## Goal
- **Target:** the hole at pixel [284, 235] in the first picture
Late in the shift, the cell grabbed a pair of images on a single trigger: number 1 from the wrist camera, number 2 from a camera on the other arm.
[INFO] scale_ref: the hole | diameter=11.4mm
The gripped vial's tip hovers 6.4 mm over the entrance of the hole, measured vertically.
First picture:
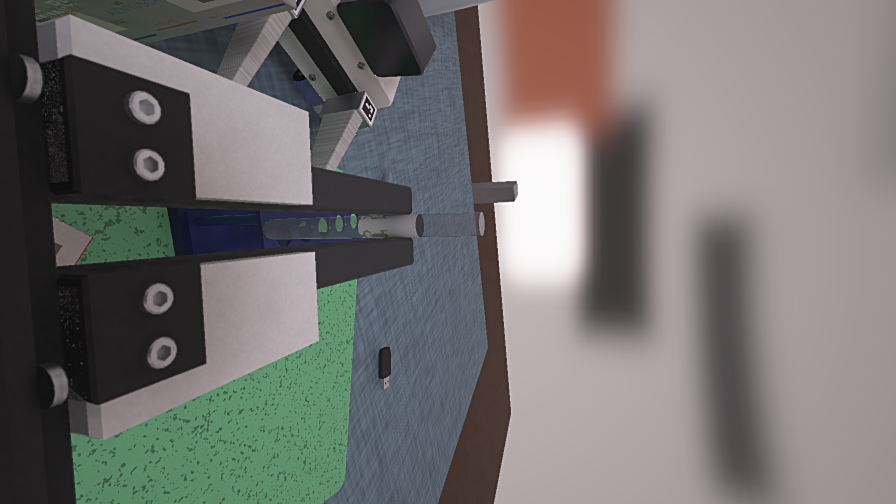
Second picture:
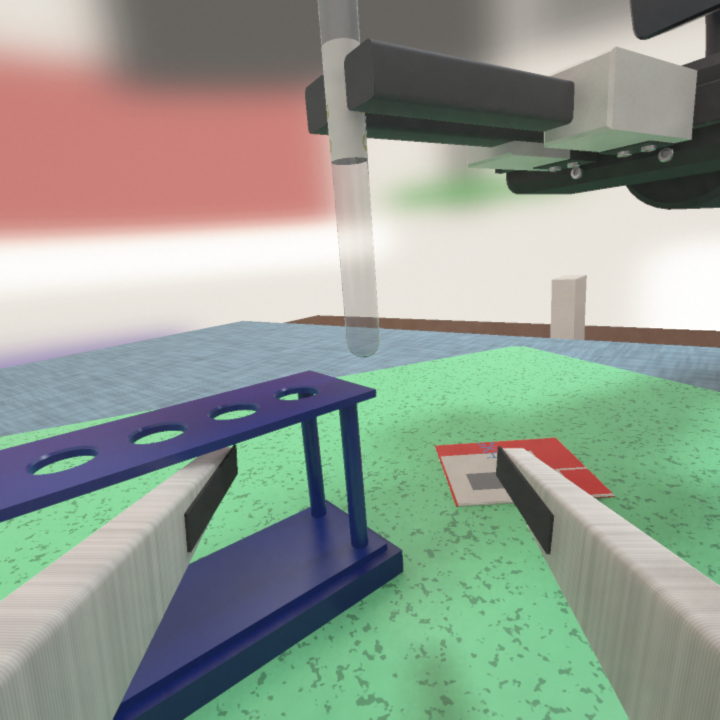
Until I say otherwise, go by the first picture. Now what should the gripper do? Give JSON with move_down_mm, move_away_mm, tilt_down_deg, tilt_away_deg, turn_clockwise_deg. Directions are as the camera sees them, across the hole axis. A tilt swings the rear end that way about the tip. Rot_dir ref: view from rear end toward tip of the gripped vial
{"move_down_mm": 3.1, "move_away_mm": 19.8, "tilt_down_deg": 0, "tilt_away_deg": 0, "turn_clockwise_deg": 0}
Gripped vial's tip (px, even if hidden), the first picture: (266, 229)
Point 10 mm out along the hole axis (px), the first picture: (300, 235)
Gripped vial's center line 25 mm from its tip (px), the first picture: (312, 228)
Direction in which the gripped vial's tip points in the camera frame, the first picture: [-0.95, 0.01, 0.31]
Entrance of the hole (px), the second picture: (297, 392)
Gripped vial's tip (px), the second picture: (364, 356)
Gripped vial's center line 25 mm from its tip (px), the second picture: (357, 265)
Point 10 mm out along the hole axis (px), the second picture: (292, 355)
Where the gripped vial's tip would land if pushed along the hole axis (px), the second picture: (366, 379)
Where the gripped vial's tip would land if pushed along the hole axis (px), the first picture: (254, 229)
